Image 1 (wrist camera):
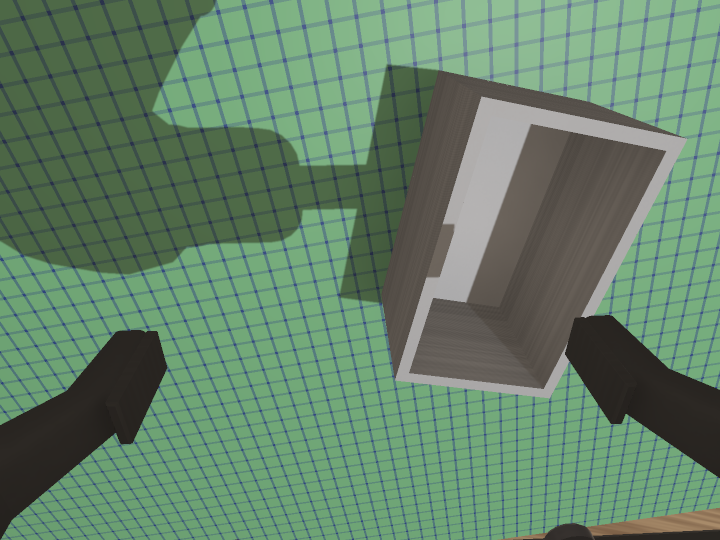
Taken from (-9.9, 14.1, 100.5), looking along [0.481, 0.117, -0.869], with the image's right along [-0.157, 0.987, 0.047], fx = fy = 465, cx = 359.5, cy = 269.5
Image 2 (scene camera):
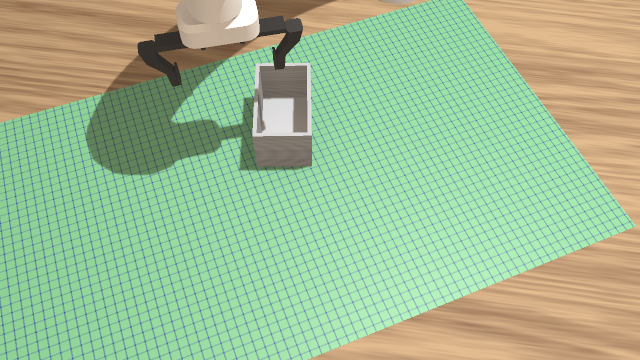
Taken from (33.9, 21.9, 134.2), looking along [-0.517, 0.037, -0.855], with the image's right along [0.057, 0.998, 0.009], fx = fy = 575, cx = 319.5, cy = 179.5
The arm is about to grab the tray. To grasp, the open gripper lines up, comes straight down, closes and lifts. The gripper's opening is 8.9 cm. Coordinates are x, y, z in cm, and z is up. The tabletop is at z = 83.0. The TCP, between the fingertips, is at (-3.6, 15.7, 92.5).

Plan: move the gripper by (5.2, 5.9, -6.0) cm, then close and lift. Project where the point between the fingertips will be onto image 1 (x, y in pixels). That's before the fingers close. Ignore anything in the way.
(482, 364)

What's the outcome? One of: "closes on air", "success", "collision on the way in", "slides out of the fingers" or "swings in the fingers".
slides out of the fingers
